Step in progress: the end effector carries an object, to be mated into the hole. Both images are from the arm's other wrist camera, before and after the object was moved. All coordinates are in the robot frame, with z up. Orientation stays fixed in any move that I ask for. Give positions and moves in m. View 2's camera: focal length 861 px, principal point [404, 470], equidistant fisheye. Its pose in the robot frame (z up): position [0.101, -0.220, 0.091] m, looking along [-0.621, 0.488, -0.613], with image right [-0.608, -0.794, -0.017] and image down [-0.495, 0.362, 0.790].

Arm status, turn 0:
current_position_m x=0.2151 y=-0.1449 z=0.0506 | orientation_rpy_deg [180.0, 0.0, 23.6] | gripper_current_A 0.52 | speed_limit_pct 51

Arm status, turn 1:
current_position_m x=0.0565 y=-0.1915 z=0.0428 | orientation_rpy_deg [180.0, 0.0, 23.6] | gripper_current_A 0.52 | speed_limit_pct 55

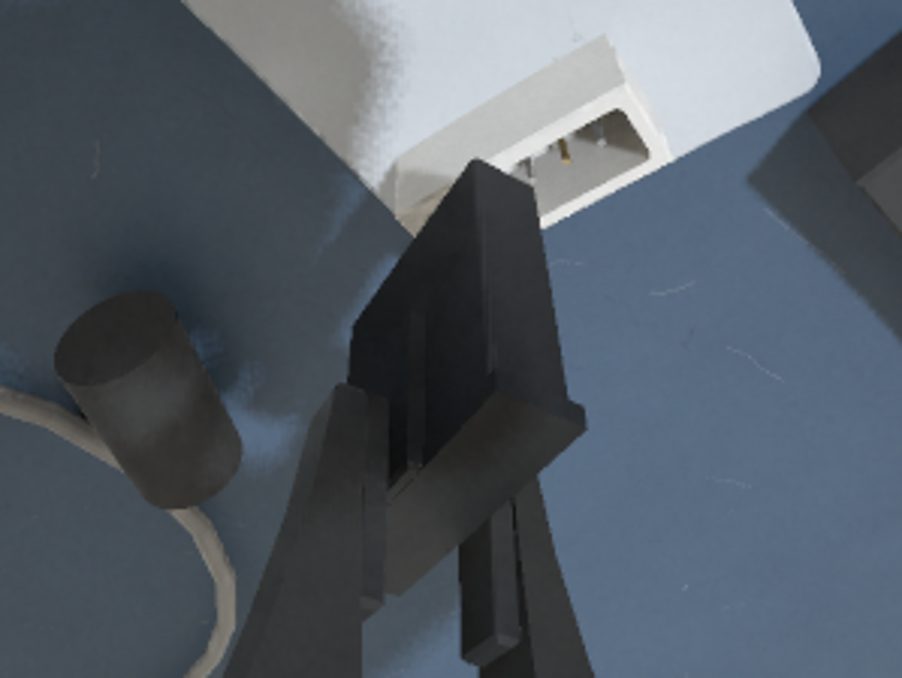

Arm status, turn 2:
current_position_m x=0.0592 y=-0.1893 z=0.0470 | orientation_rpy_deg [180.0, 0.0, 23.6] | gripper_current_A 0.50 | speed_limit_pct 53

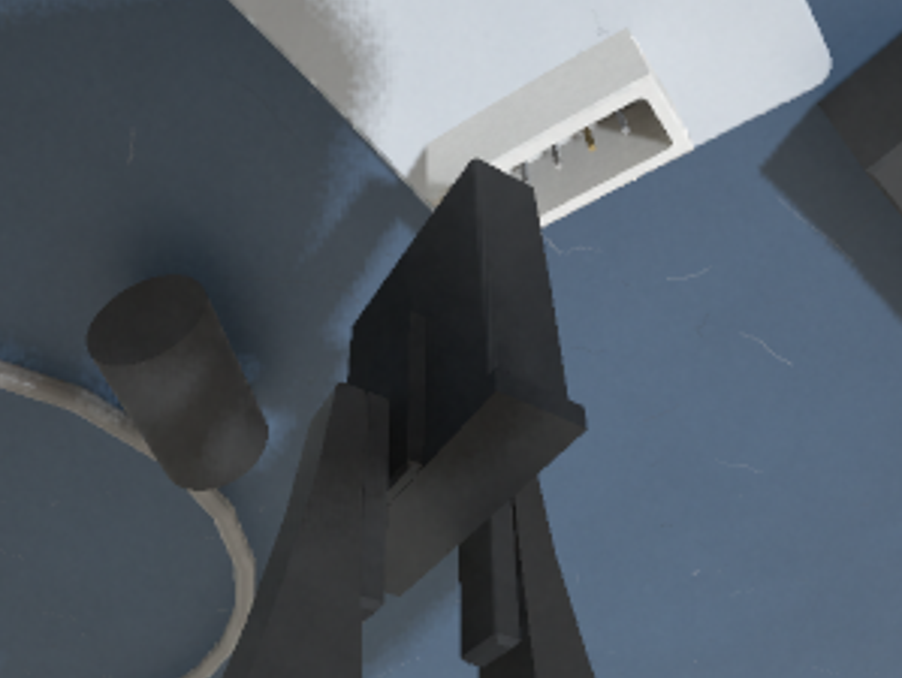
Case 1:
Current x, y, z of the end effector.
x=0.0592 y=-0.1893 z=0.0470
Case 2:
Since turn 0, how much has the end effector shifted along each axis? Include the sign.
x=-0.1559 y=-0.0444 z=-0.0036
